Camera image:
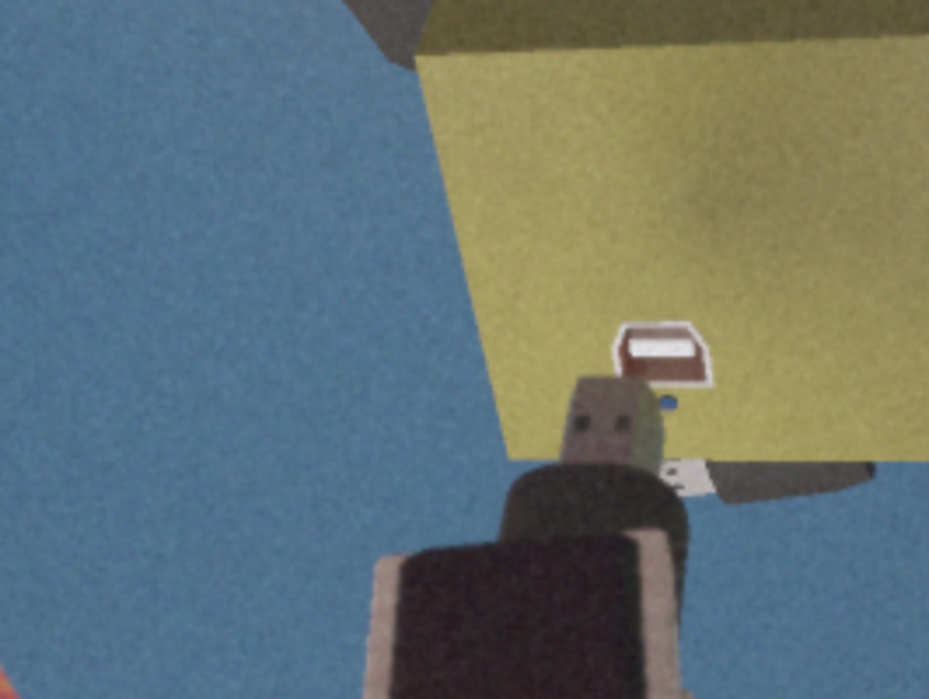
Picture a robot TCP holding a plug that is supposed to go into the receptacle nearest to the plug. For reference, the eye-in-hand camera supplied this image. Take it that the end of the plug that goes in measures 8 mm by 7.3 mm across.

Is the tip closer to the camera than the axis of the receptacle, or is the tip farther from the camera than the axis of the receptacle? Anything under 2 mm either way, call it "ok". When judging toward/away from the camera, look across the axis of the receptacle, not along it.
Closer

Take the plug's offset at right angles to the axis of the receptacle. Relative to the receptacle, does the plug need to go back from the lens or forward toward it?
Back from the lens, 14.2 mm.
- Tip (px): (616, 402)
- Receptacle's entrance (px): (661, 354)
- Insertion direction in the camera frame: [0.14, -0.58, 0.80]
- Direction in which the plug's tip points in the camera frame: [0.15, -0.58, 0.80]
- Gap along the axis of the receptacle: 20.2 mm
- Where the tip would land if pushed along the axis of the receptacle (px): (638, 247)
